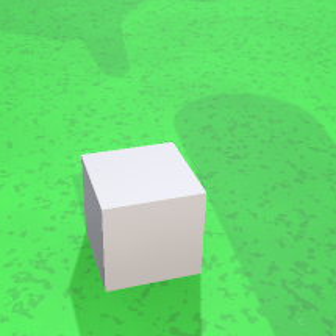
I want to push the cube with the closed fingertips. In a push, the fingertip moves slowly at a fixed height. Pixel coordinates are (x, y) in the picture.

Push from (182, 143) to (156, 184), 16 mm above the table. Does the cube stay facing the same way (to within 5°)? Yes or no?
No
